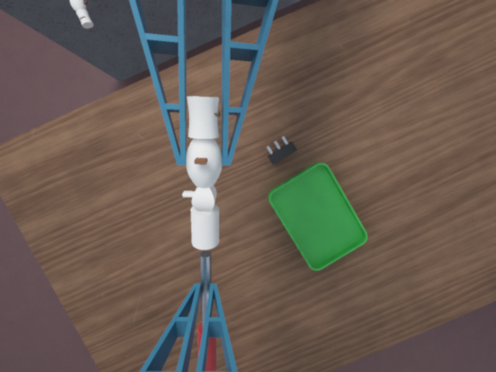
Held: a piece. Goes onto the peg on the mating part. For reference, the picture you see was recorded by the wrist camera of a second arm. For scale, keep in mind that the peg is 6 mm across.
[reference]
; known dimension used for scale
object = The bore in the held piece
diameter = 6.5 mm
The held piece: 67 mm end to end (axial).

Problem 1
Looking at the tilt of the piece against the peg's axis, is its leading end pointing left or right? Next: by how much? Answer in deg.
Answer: 0 degrees

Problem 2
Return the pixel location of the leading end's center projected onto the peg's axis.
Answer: (205, 234)

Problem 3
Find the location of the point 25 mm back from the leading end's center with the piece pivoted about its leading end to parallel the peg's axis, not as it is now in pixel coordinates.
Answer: (204, 194)

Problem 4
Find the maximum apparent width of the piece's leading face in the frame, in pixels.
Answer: 27

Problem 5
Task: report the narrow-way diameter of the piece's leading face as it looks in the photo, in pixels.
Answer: 15

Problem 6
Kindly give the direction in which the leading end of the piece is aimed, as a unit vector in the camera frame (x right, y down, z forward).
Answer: [-0.04, 0.95, 0.31]

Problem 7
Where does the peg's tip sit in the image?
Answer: (205, 253)

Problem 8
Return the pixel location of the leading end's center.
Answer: (205, 242)

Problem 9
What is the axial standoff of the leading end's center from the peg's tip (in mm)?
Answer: 11.7

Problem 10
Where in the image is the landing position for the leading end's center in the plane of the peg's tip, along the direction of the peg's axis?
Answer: (205, 262)

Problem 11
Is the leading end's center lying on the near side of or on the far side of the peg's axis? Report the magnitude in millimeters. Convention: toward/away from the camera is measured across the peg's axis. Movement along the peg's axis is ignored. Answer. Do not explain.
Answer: 7.5 mm to the near side

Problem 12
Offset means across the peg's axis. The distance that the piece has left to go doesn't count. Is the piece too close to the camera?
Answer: Yes.

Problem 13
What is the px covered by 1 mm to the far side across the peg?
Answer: 1.1

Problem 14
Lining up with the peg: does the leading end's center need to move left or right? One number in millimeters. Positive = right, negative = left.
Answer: -0.1

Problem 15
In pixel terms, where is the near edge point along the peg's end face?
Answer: (205, 257)

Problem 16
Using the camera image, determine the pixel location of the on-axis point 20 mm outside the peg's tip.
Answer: (204, 220)
